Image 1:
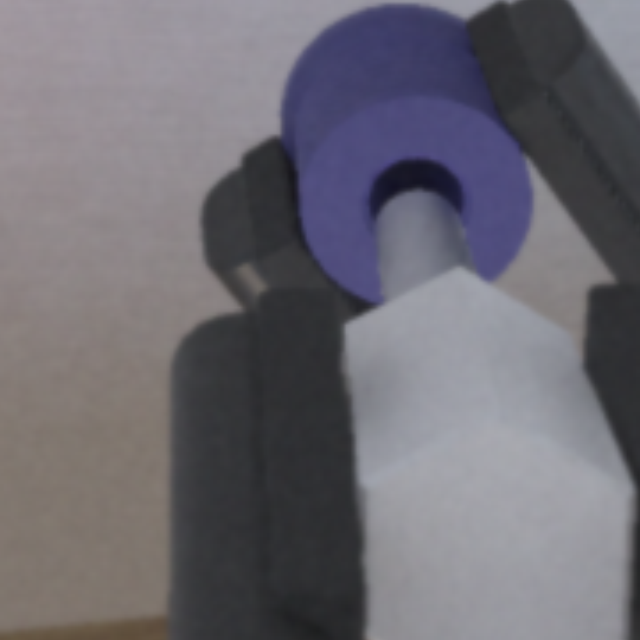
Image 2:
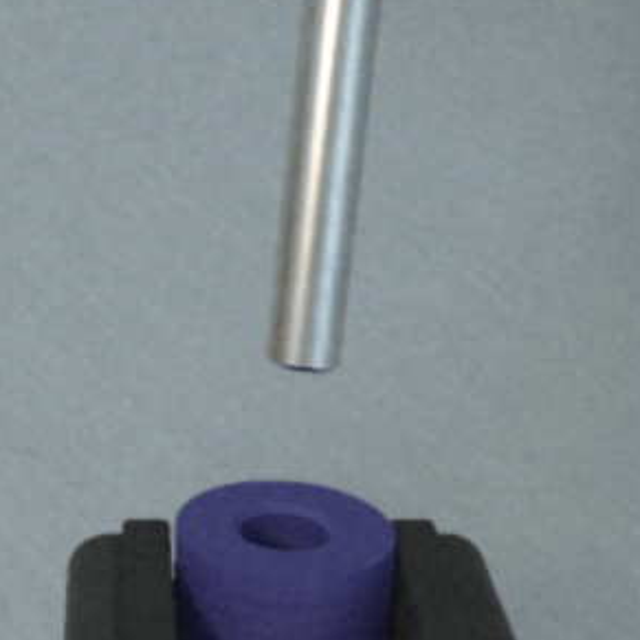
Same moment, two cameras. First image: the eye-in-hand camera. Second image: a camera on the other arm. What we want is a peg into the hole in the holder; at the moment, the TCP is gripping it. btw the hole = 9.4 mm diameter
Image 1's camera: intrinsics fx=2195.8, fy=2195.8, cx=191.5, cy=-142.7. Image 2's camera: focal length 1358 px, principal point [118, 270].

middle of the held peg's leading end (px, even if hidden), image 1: [418, 232]
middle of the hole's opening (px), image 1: [417, 204]
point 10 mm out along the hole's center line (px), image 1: [425, 250]
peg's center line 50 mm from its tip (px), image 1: [462, 427]
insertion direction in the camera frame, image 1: [0.01, -0.29, 0.96]
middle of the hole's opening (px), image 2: [284, 526]
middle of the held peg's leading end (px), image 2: [301, 366]
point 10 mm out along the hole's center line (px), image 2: [289, 438]
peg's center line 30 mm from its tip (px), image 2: [333, 80]
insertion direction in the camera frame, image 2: [-0.01, 0.96, 0.28]
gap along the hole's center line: 16 mm
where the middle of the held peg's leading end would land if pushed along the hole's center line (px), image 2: [293, 505]
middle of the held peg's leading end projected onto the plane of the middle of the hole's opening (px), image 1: [404, 158]
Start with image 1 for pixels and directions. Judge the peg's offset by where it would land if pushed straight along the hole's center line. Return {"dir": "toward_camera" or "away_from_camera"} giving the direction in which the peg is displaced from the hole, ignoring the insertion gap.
{"dir": "toward_camera"}
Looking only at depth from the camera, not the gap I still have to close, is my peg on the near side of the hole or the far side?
It's on the near side.
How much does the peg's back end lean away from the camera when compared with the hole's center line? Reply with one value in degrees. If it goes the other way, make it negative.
-11
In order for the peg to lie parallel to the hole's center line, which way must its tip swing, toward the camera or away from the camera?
toward
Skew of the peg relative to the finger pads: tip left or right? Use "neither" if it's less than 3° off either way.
neither
